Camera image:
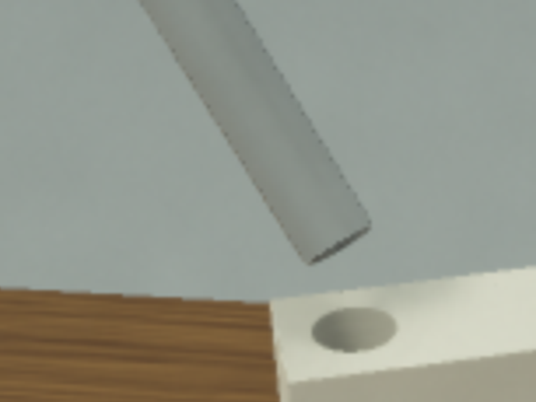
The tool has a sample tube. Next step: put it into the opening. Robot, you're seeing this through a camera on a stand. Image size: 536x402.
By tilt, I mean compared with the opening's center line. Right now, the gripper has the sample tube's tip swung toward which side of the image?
Right
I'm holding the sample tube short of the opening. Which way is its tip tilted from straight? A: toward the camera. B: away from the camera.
A
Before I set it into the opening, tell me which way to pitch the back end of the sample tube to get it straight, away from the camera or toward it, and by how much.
Toward the camera by 22°
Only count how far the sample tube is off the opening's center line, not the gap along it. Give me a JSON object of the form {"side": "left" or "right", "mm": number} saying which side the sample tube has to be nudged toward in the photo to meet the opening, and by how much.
{"side": "right", "mm": 2}
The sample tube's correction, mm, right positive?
2 mm
